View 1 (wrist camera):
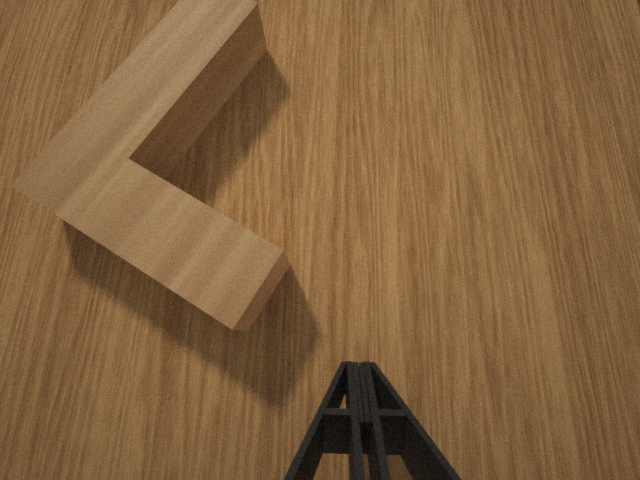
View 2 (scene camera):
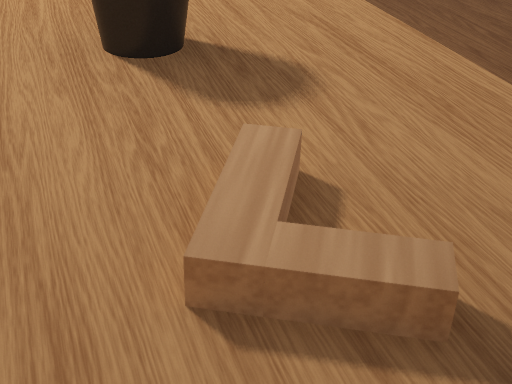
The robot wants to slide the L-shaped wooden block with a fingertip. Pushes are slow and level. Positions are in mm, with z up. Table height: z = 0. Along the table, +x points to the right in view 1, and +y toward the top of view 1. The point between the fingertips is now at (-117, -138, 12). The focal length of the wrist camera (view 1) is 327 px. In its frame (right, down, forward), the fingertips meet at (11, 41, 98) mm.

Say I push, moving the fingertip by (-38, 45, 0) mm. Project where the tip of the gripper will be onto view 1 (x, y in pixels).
(239, 234)

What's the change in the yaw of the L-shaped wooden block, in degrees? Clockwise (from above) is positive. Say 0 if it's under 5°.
0
